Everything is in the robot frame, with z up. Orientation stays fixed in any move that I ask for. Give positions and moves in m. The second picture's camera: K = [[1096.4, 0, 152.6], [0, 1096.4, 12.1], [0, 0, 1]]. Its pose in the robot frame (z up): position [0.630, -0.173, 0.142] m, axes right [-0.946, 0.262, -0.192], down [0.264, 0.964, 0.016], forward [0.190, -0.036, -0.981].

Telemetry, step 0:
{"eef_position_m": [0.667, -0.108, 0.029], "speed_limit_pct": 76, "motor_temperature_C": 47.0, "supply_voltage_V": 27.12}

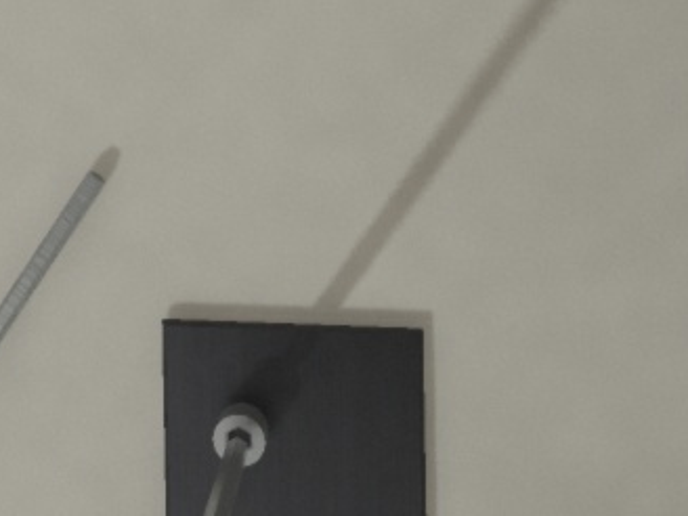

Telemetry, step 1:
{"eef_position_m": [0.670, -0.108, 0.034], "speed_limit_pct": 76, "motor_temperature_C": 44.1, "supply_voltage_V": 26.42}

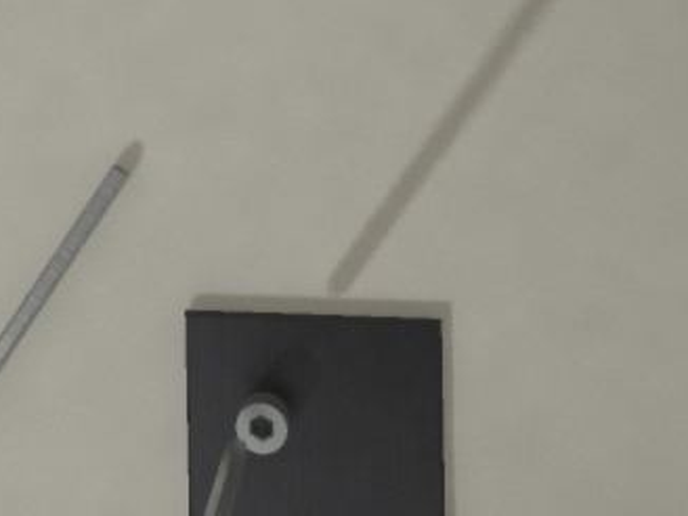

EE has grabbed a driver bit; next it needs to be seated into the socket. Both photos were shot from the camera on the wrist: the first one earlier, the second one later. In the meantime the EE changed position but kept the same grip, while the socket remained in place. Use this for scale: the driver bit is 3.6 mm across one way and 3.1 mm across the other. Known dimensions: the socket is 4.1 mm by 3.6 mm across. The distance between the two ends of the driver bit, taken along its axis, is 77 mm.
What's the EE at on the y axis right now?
-0.108
